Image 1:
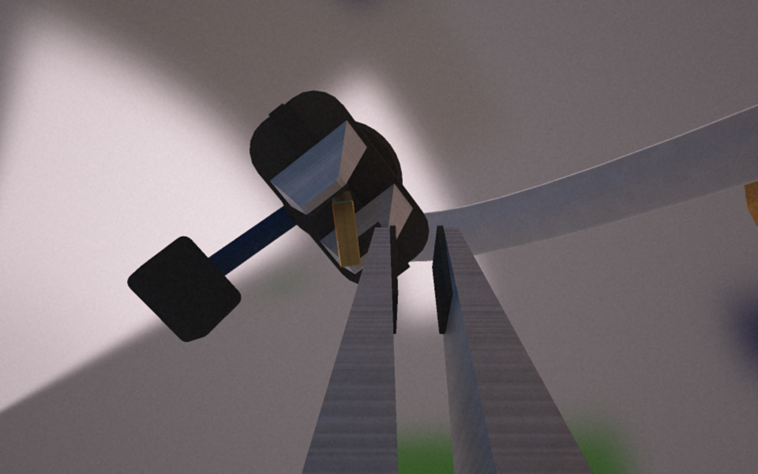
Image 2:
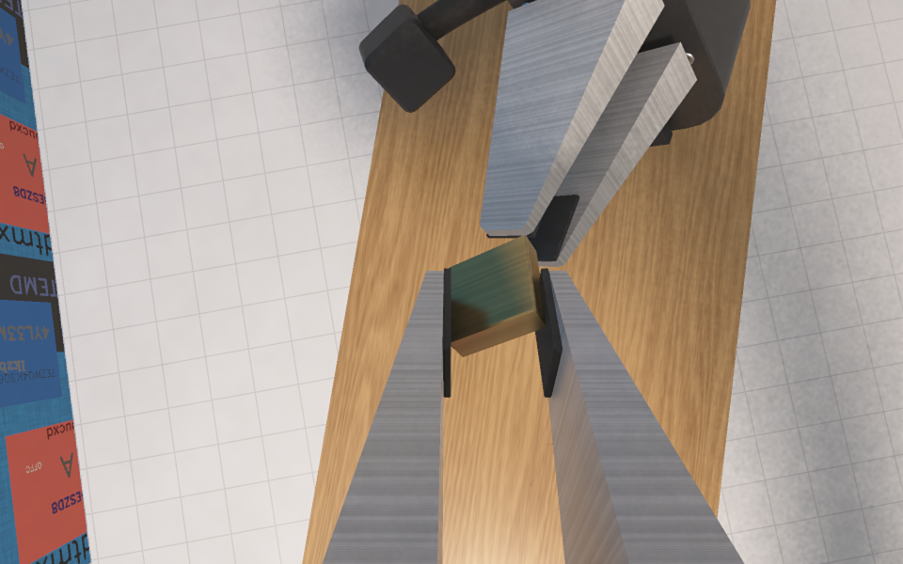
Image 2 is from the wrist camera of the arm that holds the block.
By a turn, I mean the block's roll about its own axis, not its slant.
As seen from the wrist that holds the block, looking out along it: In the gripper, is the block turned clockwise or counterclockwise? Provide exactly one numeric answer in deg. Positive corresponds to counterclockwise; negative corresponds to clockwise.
31
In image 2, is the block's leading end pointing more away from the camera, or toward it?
away
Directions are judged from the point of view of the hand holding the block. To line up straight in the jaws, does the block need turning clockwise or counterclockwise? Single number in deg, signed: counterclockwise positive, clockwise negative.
-31
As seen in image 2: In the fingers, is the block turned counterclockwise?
yes
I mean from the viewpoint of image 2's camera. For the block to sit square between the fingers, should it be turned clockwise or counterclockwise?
clockwise
